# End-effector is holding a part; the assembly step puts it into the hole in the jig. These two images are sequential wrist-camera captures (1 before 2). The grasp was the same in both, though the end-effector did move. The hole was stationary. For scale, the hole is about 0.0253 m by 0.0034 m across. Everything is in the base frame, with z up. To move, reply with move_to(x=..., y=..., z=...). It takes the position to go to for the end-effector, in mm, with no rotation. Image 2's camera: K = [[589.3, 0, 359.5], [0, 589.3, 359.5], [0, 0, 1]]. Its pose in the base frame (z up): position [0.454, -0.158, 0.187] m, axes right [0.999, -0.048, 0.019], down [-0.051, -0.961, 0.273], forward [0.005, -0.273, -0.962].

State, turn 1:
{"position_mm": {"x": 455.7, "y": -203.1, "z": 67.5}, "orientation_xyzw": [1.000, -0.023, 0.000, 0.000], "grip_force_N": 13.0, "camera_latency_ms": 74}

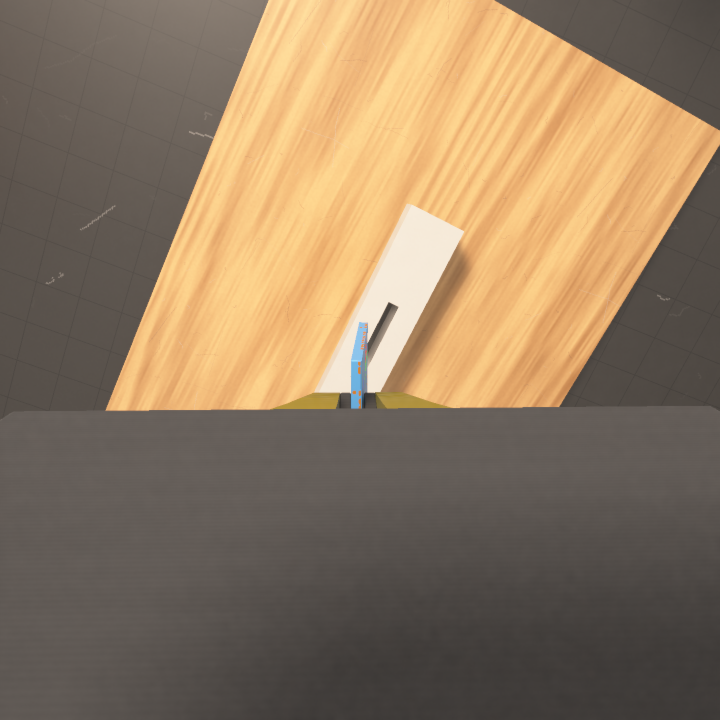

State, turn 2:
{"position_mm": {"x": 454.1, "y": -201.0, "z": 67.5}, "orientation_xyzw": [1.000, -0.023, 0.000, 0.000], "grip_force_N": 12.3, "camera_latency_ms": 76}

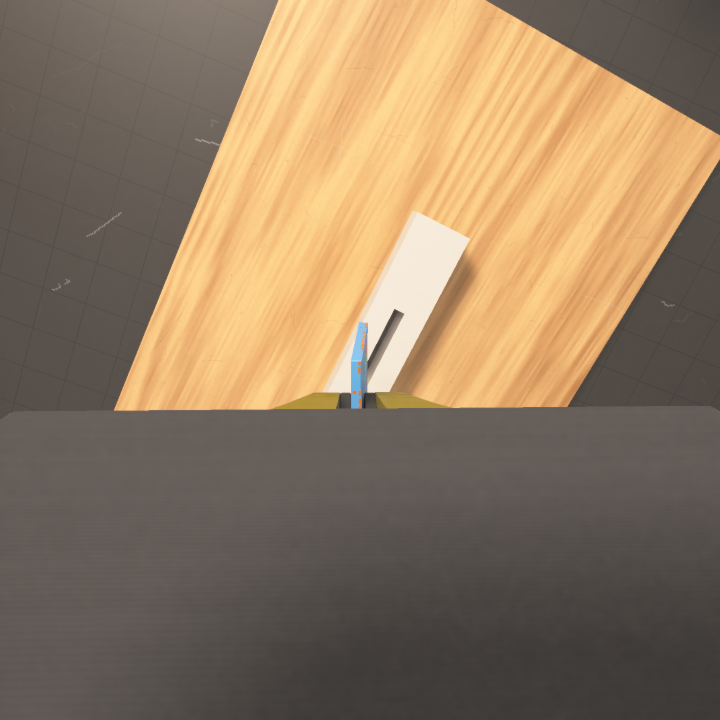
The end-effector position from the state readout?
{"x": 454.1, "y": -201.0, "z": 67.5}
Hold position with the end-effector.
move_to(x=454.1, y=-201.0, z=67.5)
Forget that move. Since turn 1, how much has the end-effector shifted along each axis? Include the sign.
{"x": -1.6, "y": 2.1, "z": 0.0}
